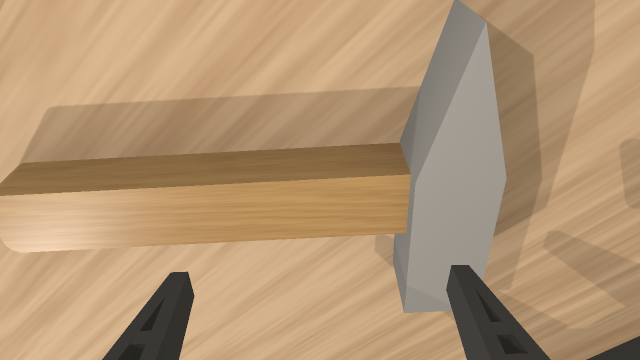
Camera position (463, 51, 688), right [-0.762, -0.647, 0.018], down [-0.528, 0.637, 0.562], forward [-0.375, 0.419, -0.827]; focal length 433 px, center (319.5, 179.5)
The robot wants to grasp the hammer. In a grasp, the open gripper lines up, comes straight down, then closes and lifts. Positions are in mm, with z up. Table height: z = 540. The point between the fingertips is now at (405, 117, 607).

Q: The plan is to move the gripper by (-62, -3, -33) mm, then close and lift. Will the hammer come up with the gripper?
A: No.

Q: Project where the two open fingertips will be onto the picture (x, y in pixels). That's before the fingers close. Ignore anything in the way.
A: (356, 285) and (537, 280)

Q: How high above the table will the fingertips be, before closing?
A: 35 mm
